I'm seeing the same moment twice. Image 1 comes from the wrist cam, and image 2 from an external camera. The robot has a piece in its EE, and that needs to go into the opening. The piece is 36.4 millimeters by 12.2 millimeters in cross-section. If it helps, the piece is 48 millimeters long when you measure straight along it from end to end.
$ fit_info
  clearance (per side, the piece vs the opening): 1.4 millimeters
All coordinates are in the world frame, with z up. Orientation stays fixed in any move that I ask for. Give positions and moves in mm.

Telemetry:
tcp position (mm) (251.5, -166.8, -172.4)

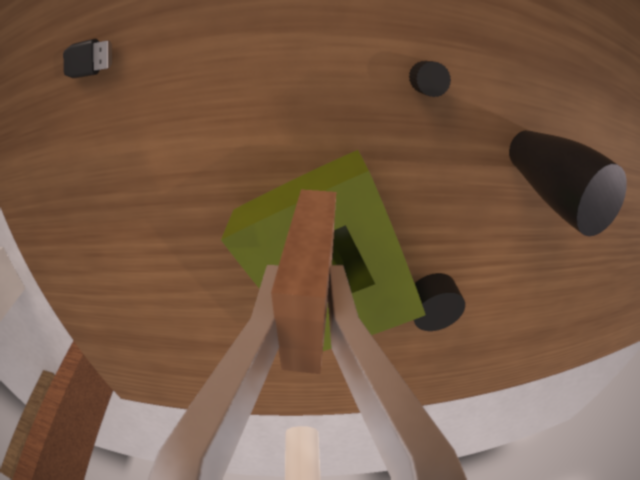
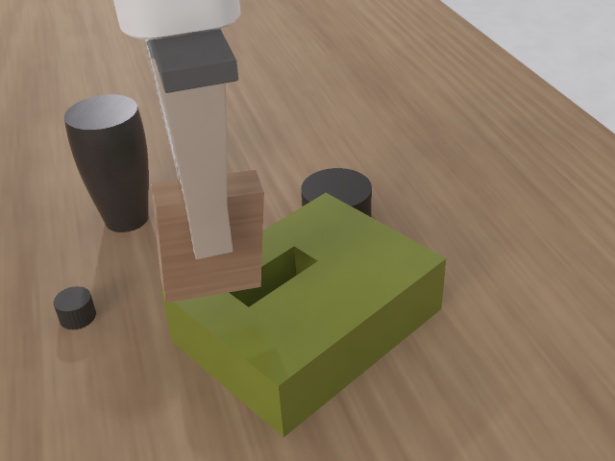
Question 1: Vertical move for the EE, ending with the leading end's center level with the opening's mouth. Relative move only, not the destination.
(0.0, 0.0, -16.7)
